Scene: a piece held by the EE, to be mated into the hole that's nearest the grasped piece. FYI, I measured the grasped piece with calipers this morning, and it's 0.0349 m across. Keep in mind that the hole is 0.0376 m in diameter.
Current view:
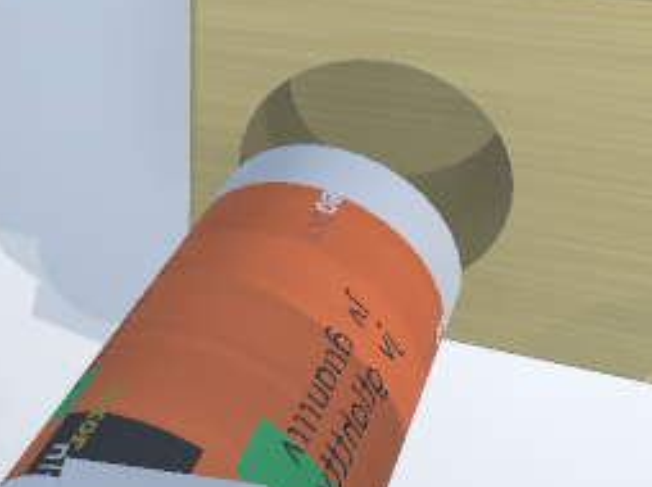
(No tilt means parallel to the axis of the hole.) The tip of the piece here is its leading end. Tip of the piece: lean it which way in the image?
Left
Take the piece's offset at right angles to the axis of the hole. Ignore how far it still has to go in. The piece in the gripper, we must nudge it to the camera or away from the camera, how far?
To the camera, 8.3 mm.
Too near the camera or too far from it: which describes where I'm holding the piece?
Too far from it.
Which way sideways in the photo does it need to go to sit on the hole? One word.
right
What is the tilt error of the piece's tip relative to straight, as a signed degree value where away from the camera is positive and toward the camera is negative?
-7.4°
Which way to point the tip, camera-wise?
Away from the camera.
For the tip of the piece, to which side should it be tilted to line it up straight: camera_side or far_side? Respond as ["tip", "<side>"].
["tip", "far_side"]
